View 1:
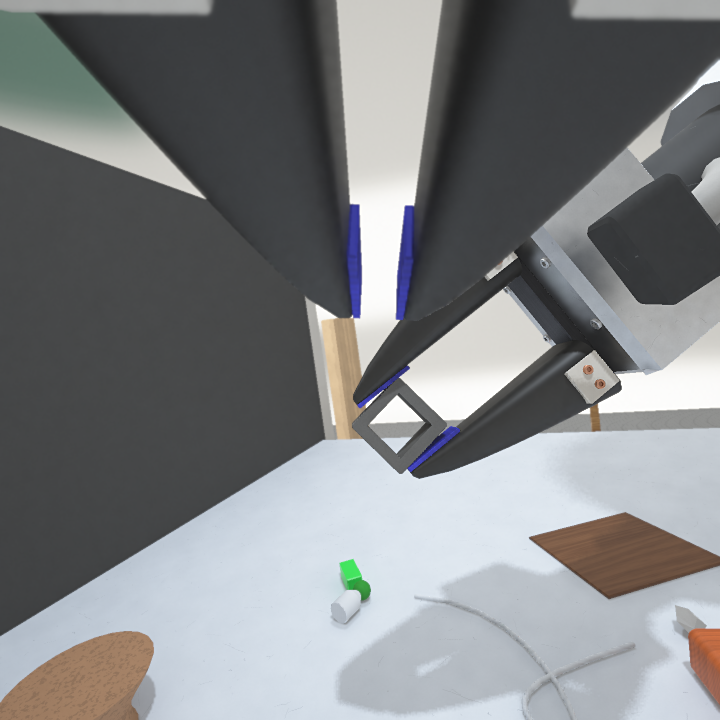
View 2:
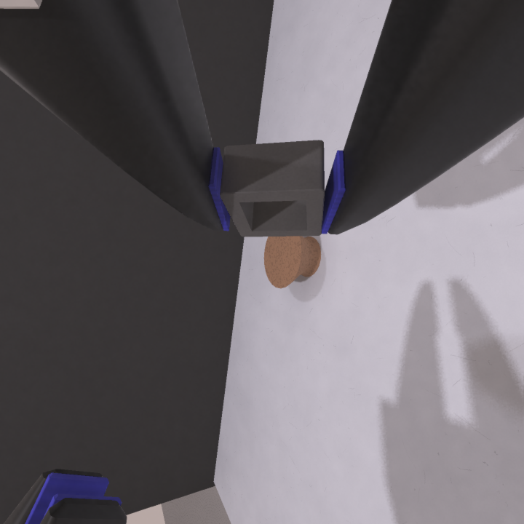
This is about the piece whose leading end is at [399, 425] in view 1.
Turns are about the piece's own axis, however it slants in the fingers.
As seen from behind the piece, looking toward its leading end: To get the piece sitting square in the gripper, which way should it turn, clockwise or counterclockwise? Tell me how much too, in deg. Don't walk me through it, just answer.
Counterclockwise, 7.5°
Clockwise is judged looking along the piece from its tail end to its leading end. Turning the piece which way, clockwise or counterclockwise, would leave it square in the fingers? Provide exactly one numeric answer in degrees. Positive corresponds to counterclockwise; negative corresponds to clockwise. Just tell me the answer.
7.5
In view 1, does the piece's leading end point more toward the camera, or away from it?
Toward
